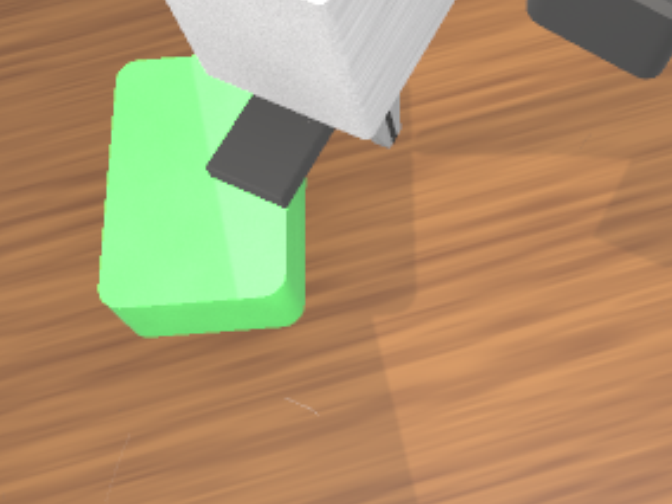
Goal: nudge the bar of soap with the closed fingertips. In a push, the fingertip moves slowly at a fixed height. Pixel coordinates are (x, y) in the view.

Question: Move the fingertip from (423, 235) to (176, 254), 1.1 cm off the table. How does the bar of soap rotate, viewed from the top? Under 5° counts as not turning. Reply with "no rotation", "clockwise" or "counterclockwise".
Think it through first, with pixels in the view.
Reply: In the view, it goes mostly left.
The center of mass is at (209, 191).
The push's line passes below the center of mass.
Pushing left, below the center of mass, turns it clockwise.
Answer: clockwise
